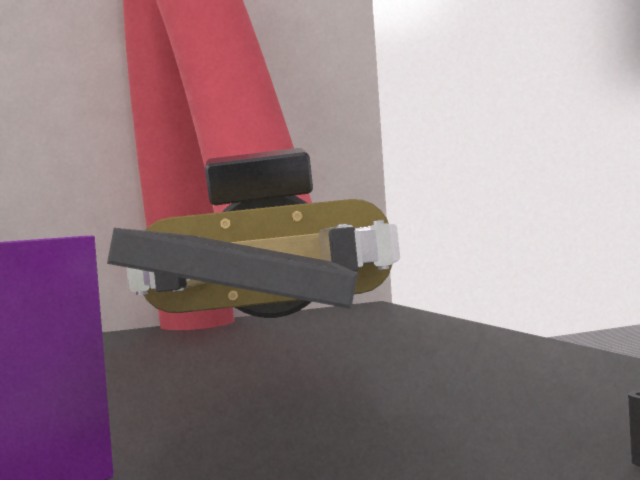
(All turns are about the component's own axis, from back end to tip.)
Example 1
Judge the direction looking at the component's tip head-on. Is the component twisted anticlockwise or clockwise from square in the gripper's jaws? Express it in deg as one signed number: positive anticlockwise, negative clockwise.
-17
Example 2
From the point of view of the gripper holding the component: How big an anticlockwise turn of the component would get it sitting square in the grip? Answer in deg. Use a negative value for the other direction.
-17
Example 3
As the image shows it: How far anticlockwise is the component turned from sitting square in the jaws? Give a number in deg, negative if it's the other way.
-17
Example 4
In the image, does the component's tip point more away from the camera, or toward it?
toward
